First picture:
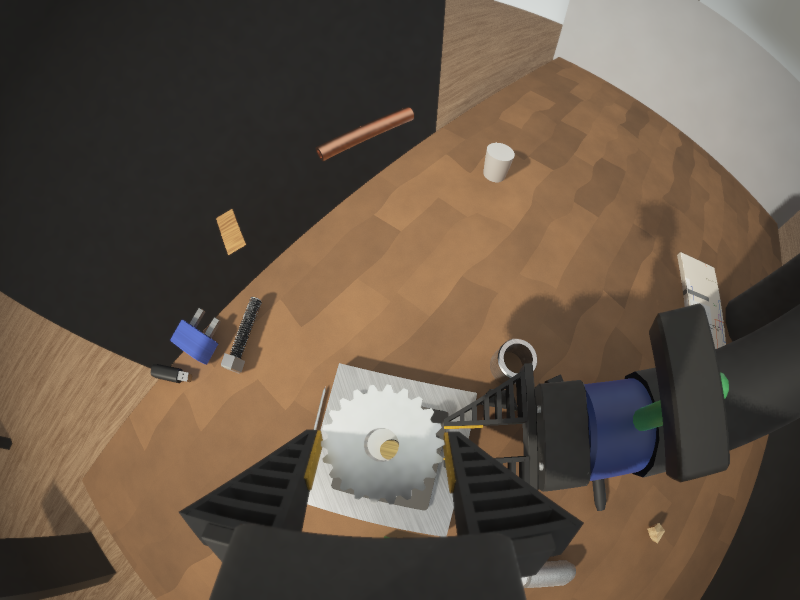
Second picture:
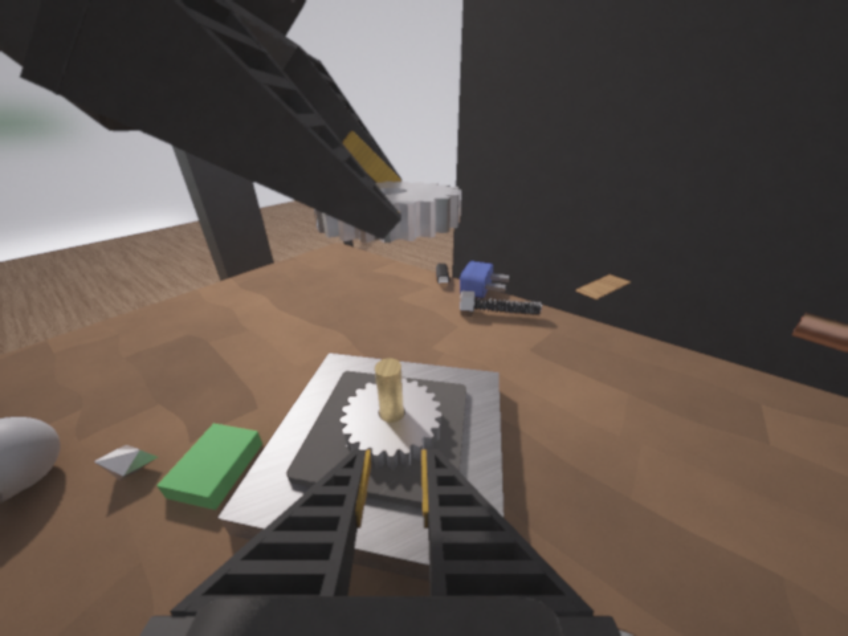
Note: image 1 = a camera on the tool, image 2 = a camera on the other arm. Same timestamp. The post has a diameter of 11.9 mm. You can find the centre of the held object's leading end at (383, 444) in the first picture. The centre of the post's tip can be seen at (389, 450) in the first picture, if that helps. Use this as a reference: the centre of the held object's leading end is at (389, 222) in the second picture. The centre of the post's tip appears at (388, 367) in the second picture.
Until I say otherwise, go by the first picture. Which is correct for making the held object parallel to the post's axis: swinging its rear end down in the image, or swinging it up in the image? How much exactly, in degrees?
0°

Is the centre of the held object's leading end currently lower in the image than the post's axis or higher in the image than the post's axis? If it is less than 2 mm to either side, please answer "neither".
Higher

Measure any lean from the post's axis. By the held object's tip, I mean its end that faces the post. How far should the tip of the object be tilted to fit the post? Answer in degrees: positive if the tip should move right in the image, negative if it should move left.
-2°

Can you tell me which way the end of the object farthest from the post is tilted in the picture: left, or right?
Left
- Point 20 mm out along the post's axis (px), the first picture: (388, 451)
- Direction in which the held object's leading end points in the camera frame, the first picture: [0.05, 0.41, 0.91]
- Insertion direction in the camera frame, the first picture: [0.01, 0.41, 0.91]
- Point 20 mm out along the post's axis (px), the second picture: (384, 328)
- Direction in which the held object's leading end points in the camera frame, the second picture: [0.02, 0.88, 0.48]
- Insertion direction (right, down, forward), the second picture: [0.02, 0.86, 0.51]
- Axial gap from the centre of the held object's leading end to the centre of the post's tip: 63 mm
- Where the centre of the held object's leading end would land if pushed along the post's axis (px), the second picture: (398, 366)
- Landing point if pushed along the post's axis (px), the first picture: (389, 442)

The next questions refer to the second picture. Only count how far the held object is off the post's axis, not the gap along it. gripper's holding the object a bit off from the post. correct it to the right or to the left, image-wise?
to the left

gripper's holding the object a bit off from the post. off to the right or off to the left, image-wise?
to the right
